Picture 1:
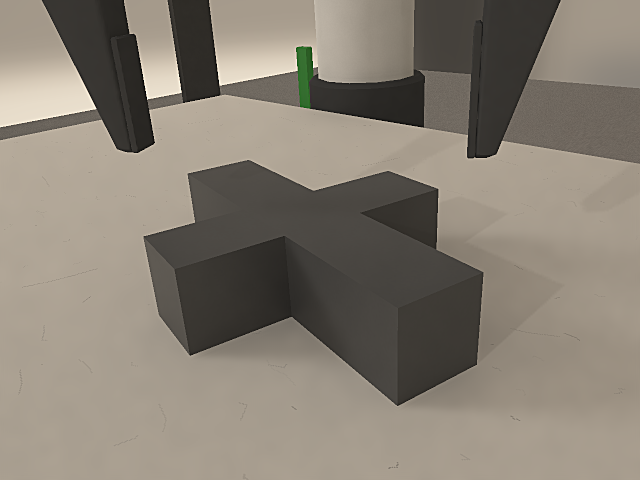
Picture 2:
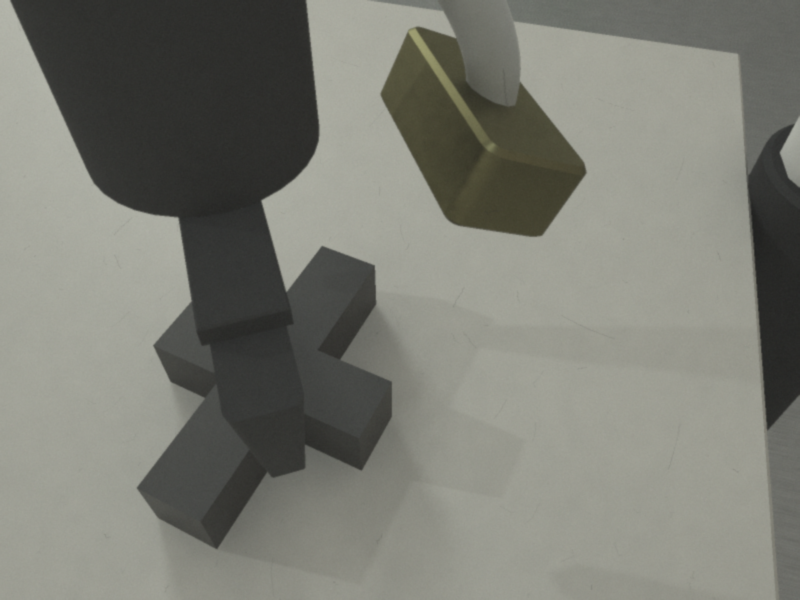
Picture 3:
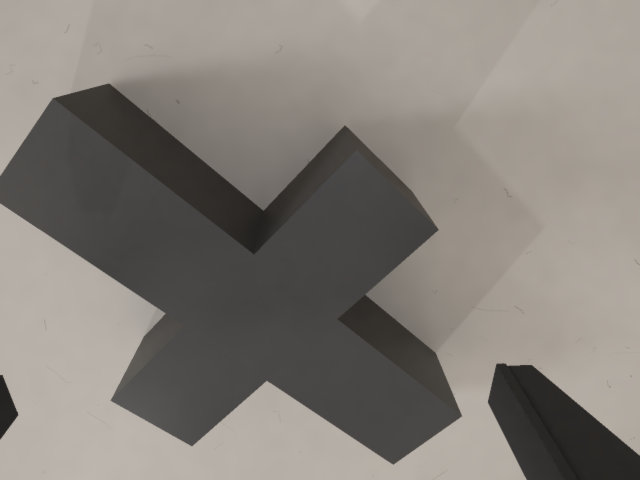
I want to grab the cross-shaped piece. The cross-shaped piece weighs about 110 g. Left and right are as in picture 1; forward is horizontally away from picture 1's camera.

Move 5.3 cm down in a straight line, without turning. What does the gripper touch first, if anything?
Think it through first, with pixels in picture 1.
Path of the gripper's tip: (296, 150) to (307, 308)
Height above the table: 4.6 cm to -0.7 cm
After 4.7 cm, a finger hits the table at (173, 274).
Answer: The table
